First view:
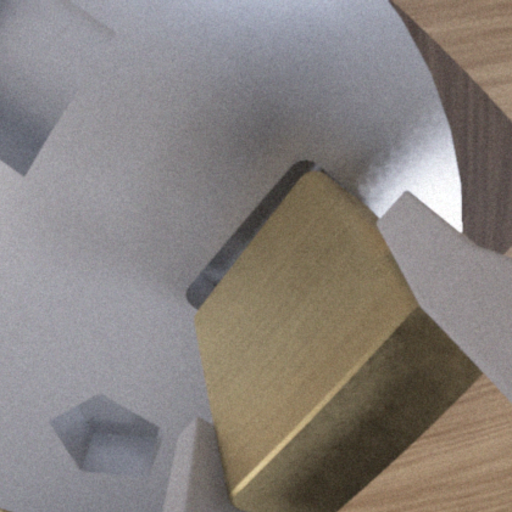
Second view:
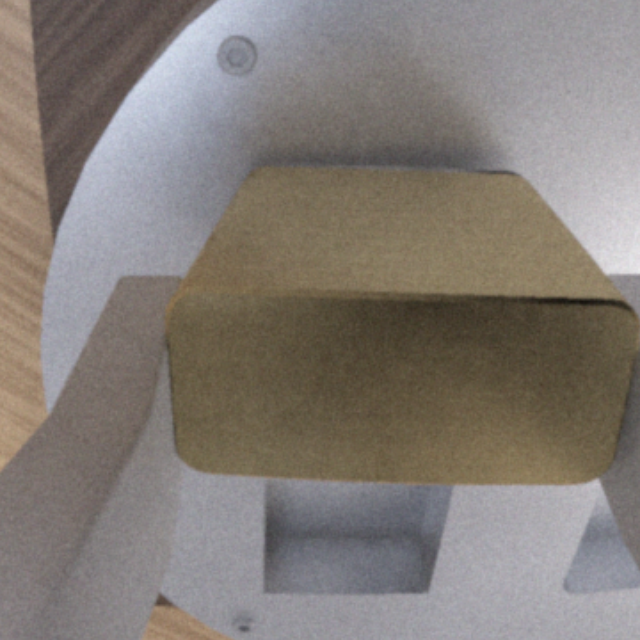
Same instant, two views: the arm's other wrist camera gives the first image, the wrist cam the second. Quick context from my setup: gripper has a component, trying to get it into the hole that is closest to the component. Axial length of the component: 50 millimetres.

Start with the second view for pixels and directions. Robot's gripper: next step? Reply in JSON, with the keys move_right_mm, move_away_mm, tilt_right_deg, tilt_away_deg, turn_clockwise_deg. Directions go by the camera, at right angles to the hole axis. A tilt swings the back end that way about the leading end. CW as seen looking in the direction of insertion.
{"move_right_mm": 0.2, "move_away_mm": 1.7, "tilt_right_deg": 2, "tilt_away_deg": 11, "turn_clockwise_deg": 2}
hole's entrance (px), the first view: (273, 255)
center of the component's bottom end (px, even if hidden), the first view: (282, 269)
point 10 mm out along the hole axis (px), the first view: (275, 276)
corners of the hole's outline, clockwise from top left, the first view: (303, 152), (374, 211), (248, 343), (179, 297)
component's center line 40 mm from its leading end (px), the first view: (343, 391)
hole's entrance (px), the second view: (387, 227)
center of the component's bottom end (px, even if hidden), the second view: (388, 234)
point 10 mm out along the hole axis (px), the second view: (394, 258)
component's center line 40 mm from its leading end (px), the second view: (399, 351)
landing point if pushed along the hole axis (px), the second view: (384, 218)
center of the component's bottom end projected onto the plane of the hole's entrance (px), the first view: (281, 257)
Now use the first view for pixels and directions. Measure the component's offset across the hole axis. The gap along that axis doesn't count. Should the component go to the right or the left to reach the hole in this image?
The left
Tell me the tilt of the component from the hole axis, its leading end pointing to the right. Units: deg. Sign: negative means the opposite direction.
-11
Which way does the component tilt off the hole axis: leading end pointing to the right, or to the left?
left
